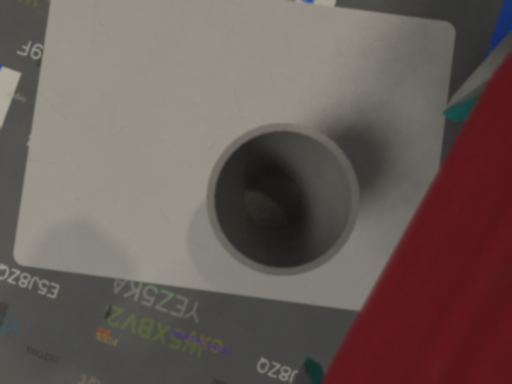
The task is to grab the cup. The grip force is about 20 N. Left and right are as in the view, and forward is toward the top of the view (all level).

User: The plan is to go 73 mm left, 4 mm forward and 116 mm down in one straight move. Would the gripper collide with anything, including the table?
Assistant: Yes.
